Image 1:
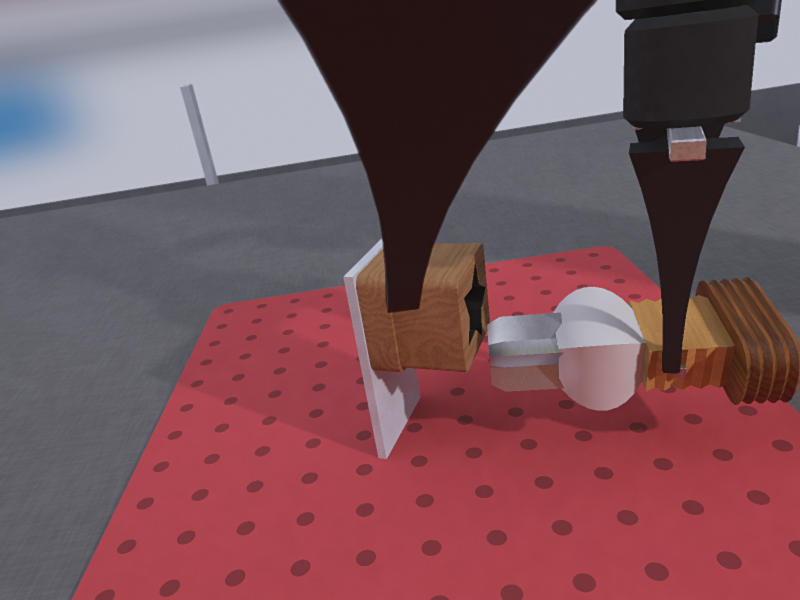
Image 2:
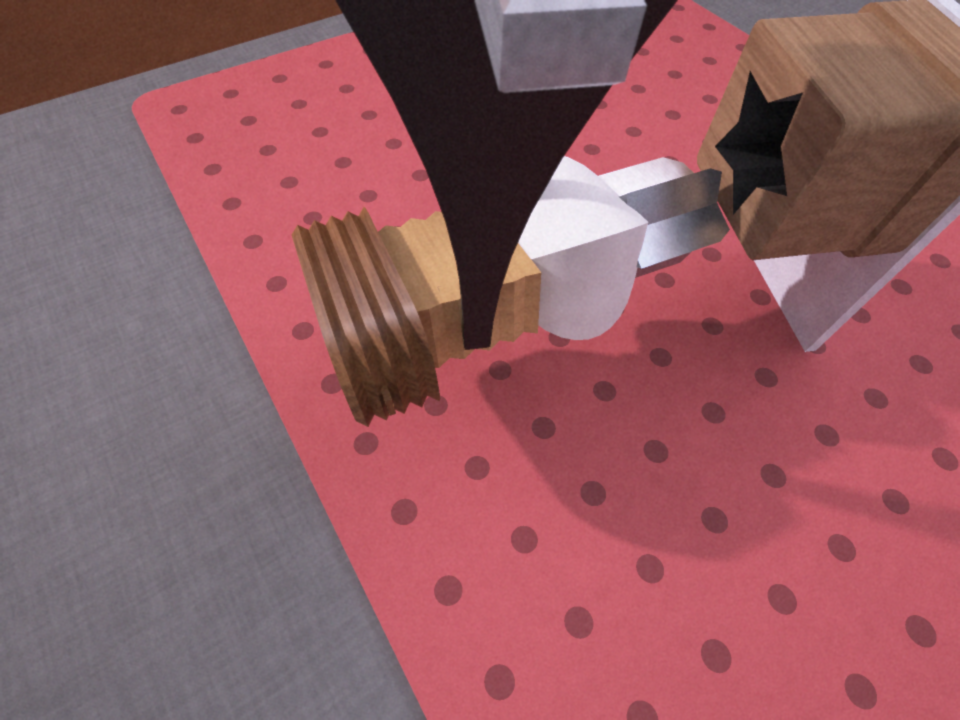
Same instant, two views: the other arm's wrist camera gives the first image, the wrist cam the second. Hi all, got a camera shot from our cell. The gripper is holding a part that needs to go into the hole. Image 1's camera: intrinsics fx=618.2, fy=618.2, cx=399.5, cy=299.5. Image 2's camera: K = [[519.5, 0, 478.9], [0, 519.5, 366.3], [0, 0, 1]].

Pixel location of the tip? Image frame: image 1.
[489, 354]
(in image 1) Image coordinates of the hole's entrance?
[475, 305]
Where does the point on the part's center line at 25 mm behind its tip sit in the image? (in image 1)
[549, 350]
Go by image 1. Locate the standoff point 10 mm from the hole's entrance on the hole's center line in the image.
[499, 306]
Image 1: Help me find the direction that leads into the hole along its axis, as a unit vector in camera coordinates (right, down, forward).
[-0.93, -0.03, 0.37]
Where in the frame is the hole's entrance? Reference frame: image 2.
[754, 146]
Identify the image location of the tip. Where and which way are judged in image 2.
[699, 204]
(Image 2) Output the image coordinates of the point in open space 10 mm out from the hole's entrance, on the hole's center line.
[716, 149]
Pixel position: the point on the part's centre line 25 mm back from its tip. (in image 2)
[624, 228]
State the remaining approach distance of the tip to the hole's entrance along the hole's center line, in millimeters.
5.0 mm
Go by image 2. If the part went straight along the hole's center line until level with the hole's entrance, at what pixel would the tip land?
[715, 203]
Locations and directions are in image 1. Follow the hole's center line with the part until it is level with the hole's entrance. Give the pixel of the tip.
[478, 353]
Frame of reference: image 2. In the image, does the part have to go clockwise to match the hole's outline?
Yes.
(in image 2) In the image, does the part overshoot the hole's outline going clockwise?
No.
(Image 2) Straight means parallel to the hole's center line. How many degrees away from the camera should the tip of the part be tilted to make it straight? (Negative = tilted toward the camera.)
-11°
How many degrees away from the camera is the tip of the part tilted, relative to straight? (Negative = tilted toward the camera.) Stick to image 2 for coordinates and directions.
11°
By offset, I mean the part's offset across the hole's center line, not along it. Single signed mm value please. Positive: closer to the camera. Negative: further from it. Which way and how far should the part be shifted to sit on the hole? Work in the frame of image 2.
16.6
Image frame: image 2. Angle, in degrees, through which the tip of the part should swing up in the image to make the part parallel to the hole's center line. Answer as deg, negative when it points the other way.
-10
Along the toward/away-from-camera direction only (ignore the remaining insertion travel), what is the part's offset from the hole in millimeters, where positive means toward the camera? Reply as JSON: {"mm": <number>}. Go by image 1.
{"mm": -7.7}
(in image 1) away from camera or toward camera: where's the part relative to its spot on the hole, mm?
away from camera, 7.7 mm
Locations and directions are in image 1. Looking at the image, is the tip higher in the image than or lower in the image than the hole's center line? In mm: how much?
20.1 mm lower
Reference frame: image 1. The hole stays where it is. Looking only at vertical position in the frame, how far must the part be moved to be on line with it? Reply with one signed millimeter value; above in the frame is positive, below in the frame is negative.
+20.1 mm
